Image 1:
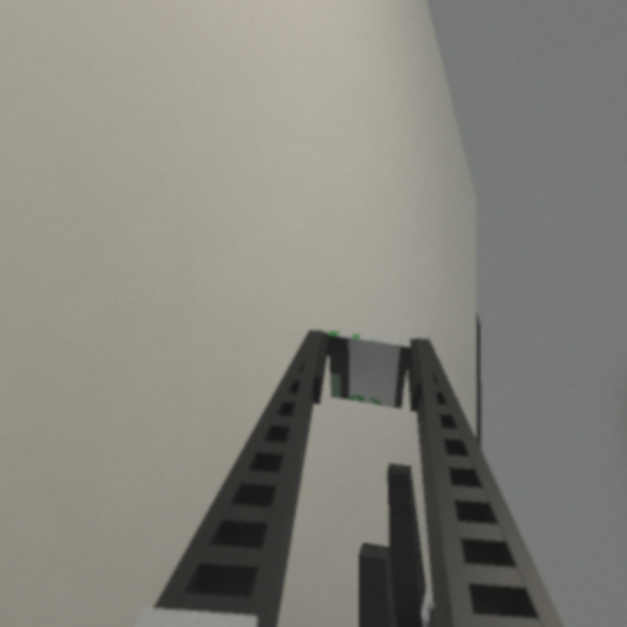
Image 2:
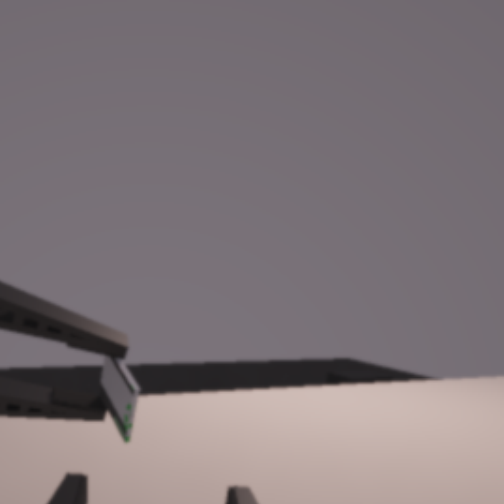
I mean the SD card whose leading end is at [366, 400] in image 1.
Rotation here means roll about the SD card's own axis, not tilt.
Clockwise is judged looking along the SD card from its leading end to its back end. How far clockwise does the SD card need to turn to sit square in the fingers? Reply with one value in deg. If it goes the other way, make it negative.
8
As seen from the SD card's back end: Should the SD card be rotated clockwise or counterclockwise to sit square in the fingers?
counterclockwise
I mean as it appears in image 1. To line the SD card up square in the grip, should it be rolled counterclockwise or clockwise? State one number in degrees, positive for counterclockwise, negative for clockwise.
8
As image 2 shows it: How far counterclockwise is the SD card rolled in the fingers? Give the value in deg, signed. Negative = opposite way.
8
